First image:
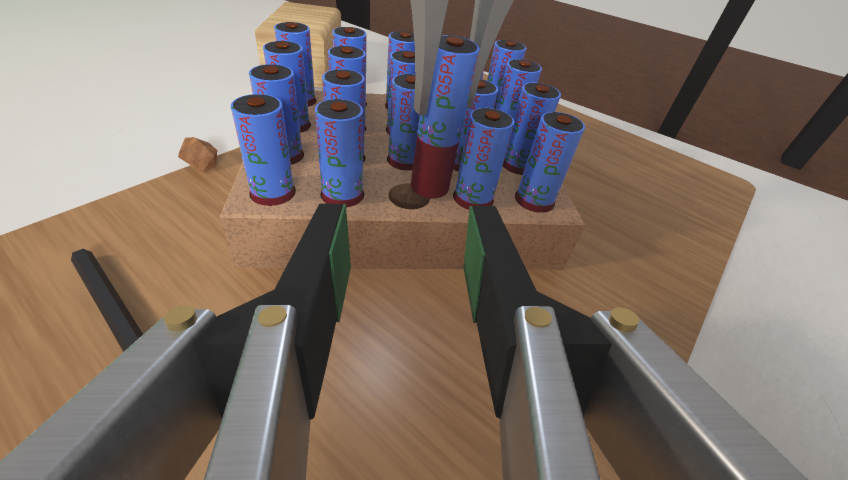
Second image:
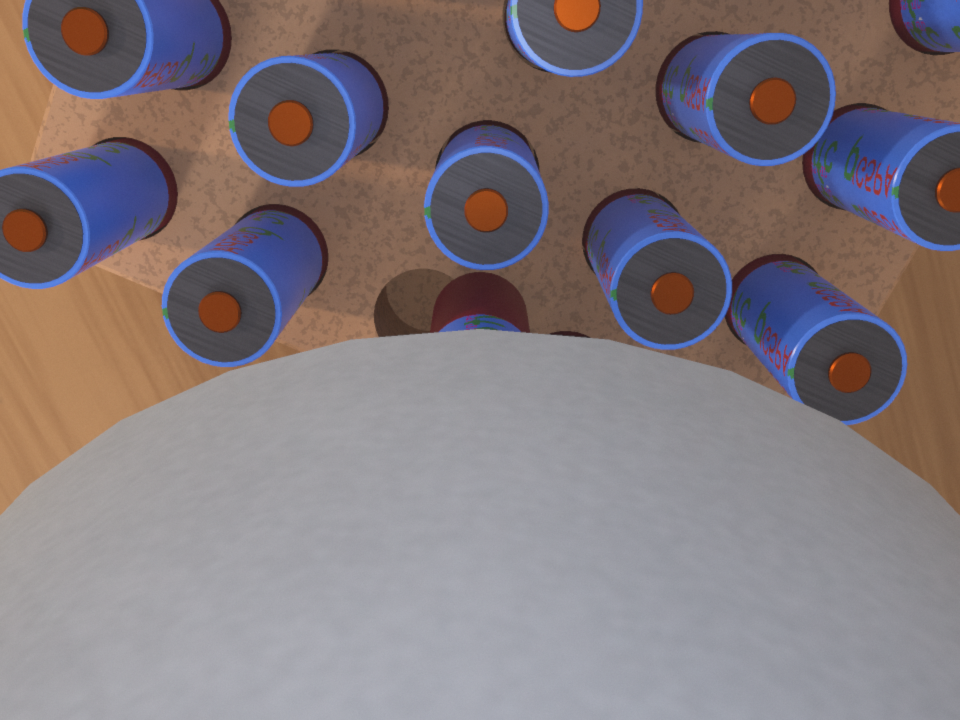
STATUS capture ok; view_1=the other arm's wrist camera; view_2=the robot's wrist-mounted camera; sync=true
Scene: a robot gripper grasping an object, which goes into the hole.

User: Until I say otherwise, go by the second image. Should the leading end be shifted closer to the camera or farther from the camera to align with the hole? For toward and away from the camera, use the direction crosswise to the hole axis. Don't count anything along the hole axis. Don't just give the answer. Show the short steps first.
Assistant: The second image: leading end at (479, 317), hole at (423, 317)
The first image: leading end at (429, 186), hole at (409, 195)
Let g be the gap along the axis, d the offset away from the second image's camera, and s the offset to the right in the second image
s ≈ 10.8 mm
In the second image it looks -2.7 mm out along the axis: 0.28 g + 0.96 d - 0.1 s = -2.7
In the first image it looks 5.4 mm out along the axis: 0.8 g - 0.56 d + 0.23 s = 5.4
Solving: g = 2.0 mm, d = -2.3 mm
Answer: Farther

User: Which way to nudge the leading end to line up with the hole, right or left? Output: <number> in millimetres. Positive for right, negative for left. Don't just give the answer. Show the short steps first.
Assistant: Leading end at (479, 317), hole at (423, 317)
Gap along the axis ≈ 2.0 mm
Pushed straight in, it lands at (480, 314)
Its miss has a component of 55.4 px right
Scale that way ≈ 5.12 px/mm
Offset = 55.4 / 5.12 = 10.8 mm
Answer: -10.8
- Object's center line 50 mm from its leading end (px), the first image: (447, 84)
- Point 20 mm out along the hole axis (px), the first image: (413, 158)
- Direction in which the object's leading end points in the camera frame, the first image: [-0.13, 0.70, 0.70]
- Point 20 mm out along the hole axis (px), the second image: (416, 348)
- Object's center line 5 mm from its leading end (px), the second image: (479, 325)
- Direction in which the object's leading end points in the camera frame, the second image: [0.00, -0.34, 0.94]
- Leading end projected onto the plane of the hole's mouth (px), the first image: (429, 190)
